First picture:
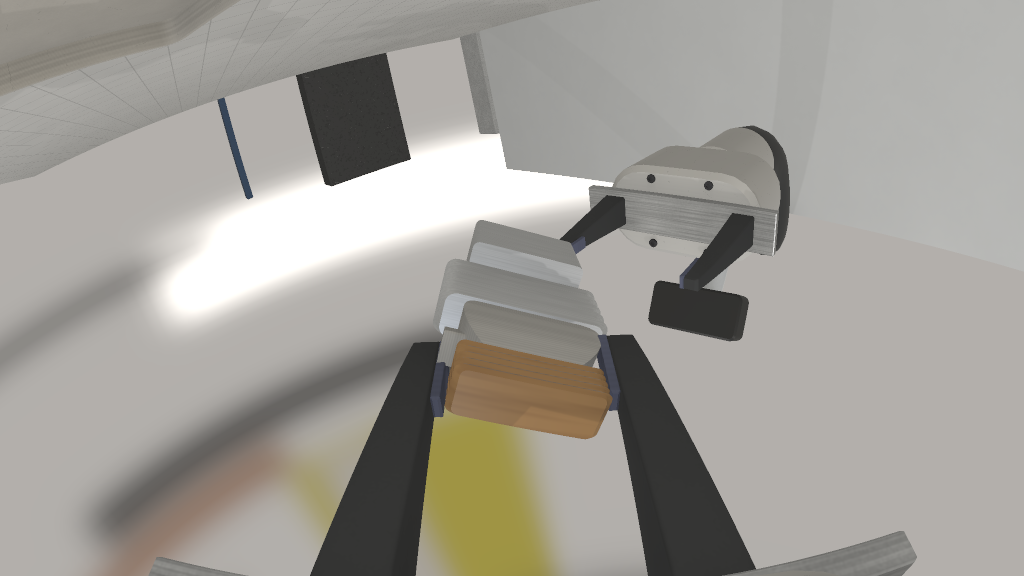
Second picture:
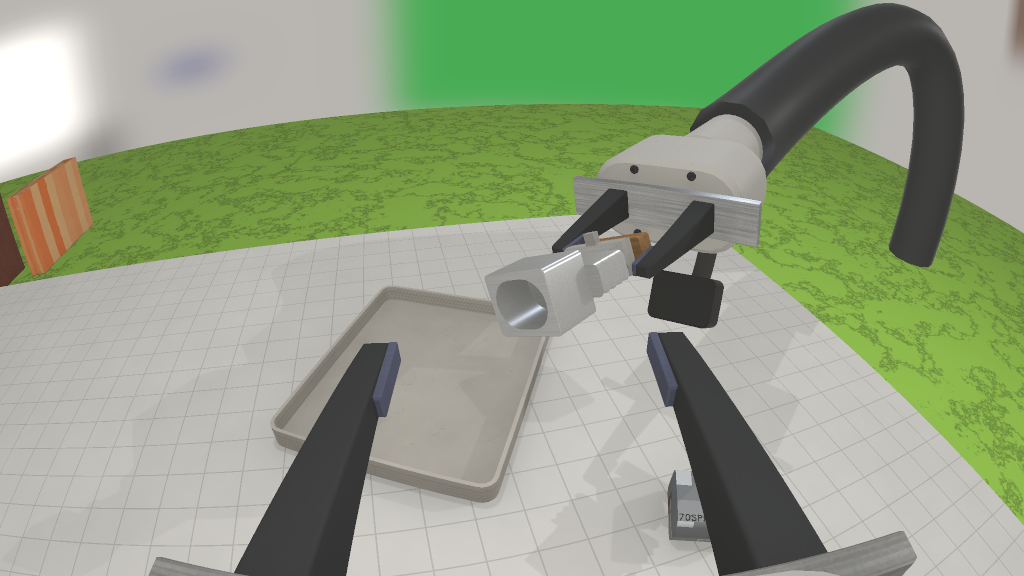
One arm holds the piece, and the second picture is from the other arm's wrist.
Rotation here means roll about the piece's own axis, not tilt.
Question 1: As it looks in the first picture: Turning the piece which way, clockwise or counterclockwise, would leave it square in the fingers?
counterclockwise
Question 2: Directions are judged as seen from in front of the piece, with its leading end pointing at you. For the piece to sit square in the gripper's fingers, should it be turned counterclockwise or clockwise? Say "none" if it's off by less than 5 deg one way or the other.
clockwise
